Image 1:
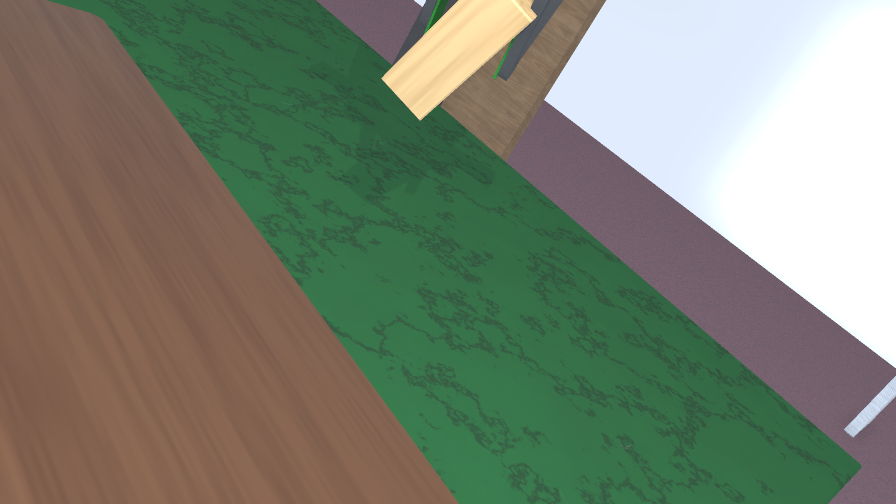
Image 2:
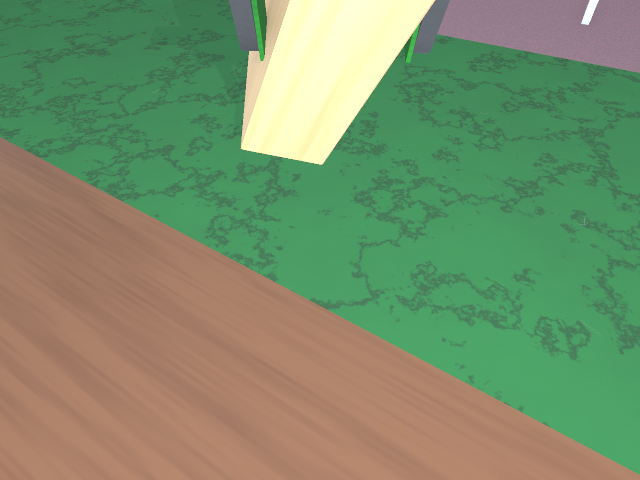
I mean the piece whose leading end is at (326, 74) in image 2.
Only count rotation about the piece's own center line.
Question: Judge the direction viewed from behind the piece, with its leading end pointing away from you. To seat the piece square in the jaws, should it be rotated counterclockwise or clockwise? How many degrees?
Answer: Clockwise, 19°

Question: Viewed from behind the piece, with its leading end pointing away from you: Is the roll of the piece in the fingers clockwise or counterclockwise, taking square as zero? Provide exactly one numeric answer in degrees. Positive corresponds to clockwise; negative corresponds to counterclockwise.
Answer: -19

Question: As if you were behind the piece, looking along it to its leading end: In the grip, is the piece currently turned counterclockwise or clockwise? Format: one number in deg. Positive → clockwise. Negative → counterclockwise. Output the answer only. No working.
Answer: -19

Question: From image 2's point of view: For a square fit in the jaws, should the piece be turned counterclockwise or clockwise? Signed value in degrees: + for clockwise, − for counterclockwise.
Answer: -19
